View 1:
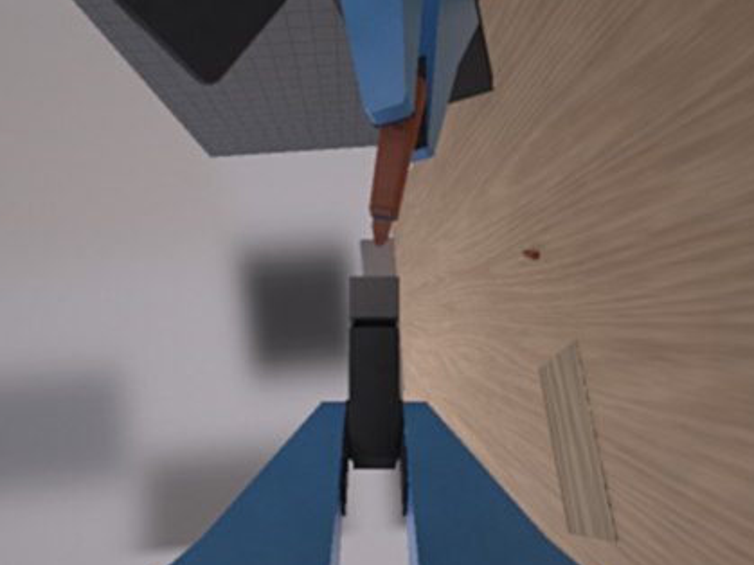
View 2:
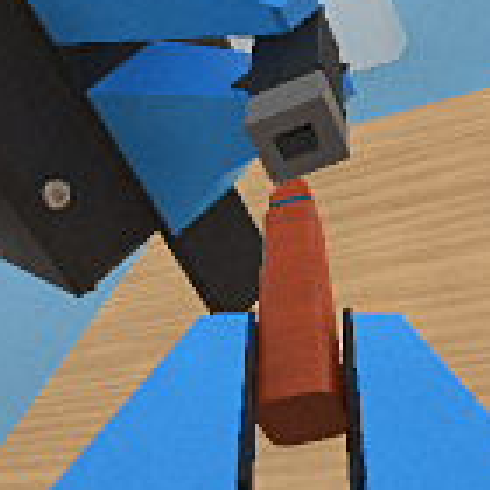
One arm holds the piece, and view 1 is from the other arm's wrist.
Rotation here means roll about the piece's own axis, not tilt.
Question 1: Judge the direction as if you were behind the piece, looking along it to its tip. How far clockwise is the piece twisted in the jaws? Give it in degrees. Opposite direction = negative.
-18
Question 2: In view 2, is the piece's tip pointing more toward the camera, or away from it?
away
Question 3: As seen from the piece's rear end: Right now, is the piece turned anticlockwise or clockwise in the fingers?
anticlockwise
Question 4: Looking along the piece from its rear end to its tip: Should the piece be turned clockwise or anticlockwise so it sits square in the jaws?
clockwise
